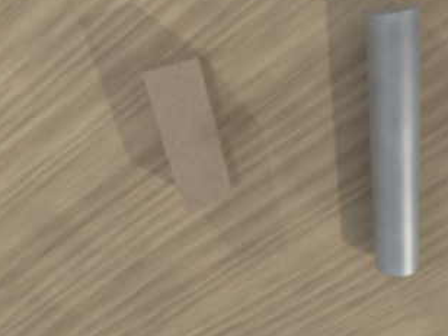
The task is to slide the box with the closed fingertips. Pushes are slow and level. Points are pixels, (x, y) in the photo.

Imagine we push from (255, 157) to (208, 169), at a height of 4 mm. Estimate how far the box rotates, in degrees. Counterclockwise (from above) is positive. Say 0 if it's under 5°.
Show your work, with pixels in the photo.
In the photo, it goes mostly left.
The center of mass is at (190, 132). Projected to the push's height, it's at (190, 127).
The push's line passes below the center of mass.
Pushing left, below the center of mass, turns it clockwise.
Answer: -26
